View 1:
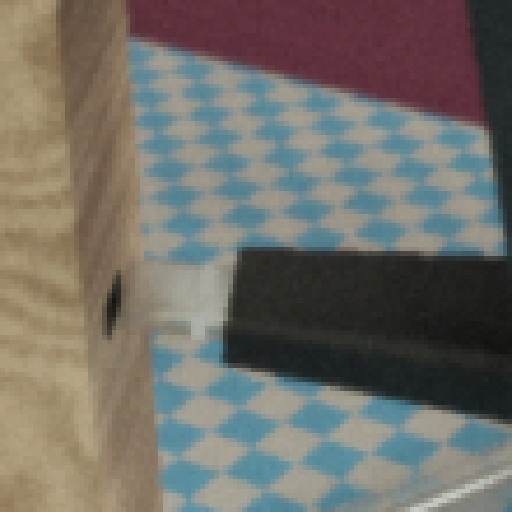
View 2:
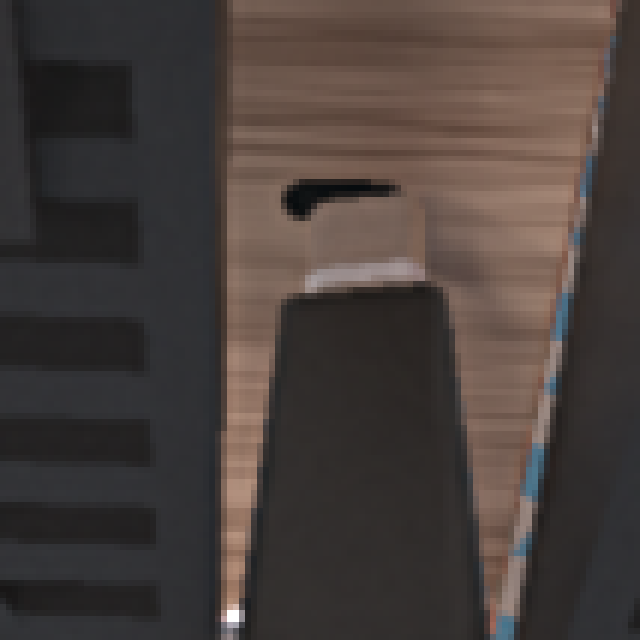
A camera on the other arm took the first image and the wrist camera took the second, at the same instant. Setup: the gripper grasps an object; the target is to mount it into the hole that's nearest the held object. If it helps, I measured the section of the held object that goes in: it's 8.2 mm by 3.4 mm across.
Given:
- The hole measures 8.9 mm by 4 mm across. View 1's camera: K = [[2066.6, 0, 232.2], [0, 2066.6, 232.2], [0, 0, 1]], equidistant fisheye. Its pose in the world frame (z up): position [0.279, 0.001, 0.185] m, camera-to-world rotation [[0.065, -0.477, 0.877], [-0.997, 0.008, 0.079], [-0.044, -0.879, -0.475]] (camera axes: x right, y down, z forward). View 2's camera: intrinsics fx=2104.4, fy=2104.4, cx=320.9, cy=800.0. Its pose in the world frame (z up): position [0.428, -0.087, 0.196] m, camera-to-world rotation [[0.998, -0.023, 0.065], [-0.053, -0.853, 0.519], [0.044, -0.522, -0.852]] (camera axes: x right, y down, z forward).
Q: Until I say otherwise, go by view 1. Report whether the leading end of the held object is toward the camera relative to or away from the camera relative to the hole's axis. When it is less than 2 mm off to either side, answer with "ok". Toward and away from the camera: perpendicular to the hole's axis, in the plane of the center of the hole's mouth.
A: ok

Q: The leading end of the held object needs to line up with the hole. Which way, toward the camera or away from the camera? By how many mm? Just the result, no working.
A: toward, 1.1 mm

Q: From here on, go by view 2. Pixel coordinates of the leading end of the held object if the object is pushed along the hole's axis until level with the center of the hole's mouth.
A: [366, 197]

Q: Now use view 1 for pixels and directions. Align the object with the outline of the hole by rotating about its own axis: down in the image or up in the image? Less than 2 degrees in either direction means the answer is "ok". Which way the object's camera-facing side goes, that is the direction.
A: up

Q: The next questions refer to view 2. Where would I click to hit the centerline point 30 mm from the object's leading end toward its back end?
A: [365, 581]

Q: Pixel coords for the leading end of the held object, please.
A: [366, 214]

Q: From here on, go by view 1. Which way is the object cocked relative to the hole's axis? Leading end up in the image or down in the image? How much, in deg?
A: up, 6 degrees

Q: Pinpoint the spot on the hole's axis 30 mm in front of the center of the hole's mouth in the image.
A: [444, 313]

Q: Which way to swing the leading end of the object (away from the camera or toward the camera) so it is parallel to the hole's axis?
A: away

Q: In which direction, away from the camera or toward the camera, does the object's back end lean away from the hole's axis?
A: away

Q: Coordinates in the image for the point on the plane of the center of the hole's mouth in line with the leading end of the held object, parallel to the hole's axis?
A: [115, 292]

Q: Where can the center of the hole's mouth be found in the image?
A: [113, 305]

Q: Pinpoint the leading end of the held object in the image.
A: [133, 293]

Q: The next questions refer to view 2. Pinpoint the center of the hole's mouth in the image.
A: [344, 202]

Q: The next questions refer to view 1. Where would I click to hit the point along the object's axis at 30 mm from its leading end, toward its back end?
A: [461, 332]

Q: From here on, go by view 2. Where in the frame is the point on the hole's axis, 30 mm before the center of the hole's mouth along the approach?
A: [345, 535]
